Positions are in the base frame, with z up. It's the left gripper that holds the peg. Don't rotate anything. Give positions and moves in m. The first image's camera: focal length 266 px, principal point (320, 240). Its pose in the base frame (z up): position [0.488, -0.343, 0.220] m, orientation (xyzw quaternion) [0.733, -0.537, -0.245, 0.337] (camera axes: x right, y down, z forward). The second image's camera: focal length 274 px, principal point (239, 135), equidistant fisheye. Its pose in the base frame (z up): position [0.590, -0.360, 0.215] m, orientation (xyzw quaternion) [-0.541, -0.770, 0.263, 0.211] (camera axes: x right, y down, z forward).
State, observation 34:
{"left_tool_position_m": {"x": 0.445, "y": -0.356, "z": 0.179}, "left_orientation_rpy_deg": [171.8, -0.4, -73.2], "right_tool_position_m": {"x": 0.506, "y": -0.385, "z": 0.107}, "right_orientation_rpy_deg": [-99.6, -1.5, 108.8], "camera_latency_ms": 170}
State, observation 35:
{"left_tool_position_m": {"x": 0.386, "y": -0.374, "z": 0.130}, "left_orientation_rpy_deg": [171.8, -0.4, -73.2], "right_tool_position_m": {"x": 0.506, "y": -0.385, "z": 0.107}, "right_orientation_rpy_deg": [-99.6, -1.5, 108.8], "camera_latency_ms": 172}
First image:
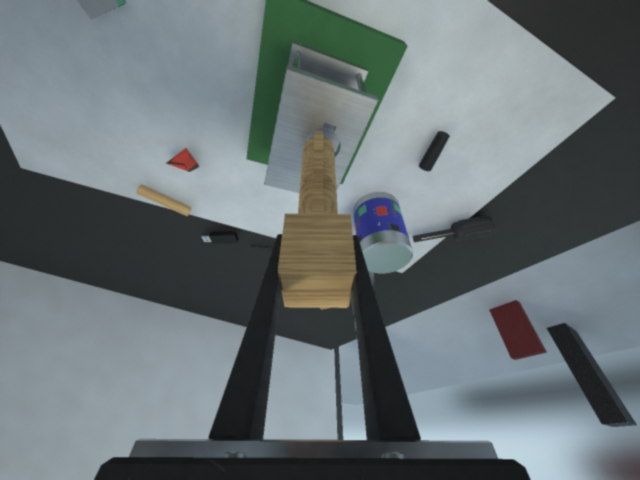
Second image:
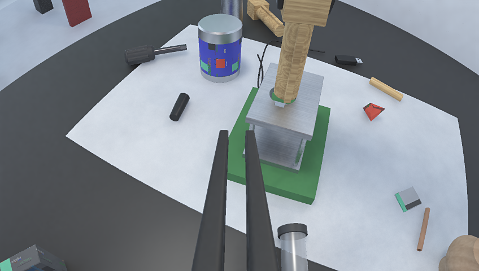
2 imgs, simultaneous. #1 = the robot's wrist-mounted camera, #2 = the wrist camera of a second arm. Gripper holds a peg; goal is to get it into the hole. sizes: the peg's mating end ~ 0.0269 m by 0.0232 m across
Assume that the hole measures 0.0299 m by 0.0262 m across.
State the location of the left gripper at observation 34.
{"x": 0.445, "y": -0.356, "z": 0.179}
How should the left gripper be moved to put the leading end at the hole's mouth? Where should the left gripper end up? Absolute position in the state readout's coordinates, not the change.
{"x": 0.390, "y": -0.376, "z": 0.130}
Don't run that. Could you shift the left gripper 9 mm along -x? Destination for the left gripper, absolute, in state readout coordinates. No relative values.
{"x": 0.377, "y": -0.374, "z": 0.130}
